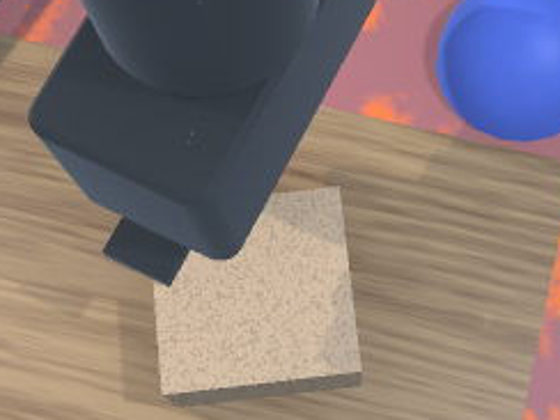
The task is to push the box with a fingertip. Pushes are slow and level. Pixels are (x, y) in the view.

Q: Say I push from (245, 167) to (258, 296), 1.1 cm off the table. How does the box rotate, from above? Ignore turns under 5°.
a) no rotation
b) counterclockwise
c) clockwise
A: a
